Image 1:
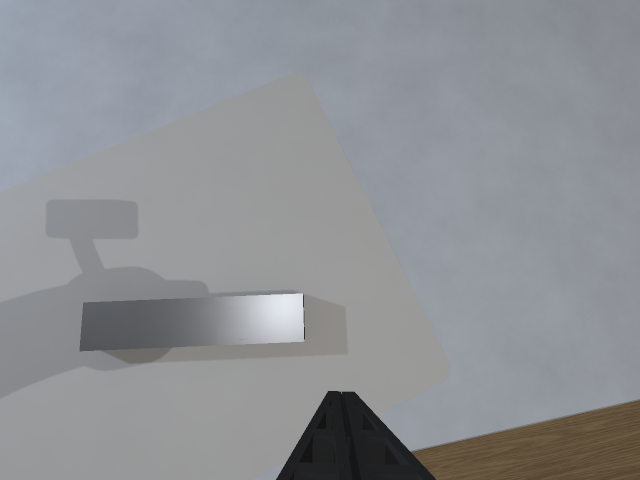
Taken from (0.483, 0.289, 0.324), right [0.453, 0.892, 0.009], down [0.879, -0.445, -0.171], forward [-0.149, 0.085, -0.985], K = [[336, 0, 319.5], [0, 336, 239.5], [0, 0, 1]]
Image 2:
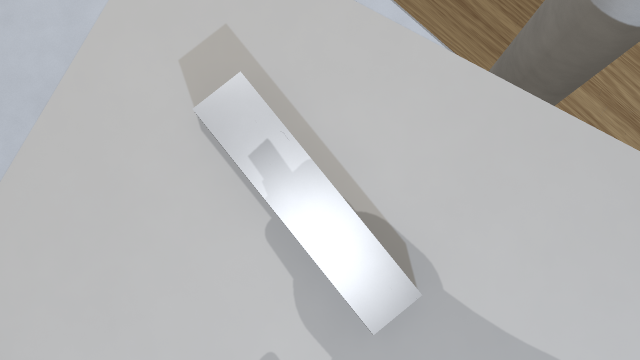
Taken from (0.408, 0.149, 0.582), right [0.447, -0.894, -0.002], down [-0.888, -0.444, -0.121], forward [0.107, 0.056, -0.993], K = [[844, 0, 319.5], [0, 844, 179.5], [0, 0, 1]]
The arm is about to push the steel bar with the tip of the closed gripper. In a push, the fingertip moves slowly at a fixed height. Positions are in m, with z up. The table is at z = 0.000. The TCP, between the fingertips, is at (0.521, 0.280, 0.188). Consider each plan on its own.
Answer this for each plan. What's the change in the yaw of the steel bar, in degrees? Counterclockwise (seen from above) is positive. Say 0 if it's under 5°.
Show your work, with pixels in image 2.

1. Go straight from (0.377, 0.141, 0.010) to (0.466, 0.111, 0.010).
Center of mass: (306, 202)
Path: (310, 329) to (409, 230)
Looking along the push, its line passes 0.063 m right of the center of mass.
Pushing on the right turns it counterclockwise.
Answer: 35

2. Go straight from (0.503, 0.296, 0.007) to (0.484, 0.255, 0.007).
Center of mass: (306, 202)
Path: (193, 64) to (233, 114)
Looking along the push, its line passes 0.001 m right of the center of mass.
That leaves almost no lever to turn it.
Answer: 0

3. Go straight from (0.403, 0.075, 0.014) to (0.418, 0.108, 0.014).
Center of mass: (306, 202)
Path: (417, 340) to (382, 297)
The line of the push goes through the center of mass.
That leaves almost no lever to turn it.
Answer: 0

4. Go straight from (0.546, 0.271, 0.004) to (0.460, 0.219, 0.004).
Center of mass: (306, 202)
Path: (254, 28) to (263, 168)
Looking along the push, its line passes 0.028 m right of the center of mass.
Pushing on the right turns it counterclockwise.
Answer: 18

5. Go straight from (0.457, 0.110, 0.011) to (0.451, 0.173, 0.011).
Center of mass: (306, 202)
Path: (405, 243) to (316, 209)
Looking along the push, its line passes 0.002 m left of the center of mass.
The fingertip meets that side 60° from head-on, so it slides along it, and the force ends up left of the center of mass.
That turns it clockwise.
Answer: -9

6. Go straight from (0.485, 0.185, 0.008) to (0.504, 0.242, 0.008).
Center of mass: (306, 202)
Path: (323, 156) to (263, 97)
Looking along the push, its line passes 0.031 m right of the center of mass.
The fingertip meets that side 84° from head-on, so it slides along it, and the force ends up near the center of mass.
Answer: 0
